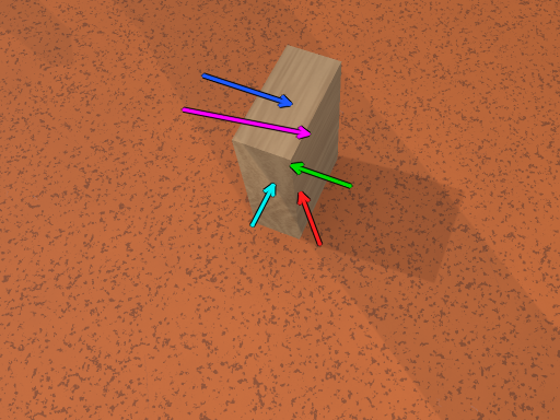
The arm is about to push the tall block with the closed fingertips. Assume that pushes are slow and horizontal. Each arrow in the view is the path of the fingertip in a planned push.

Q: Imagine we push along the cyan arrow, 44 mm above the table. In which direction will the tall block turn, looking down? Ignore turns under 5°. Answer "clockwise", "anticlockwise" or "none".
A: none
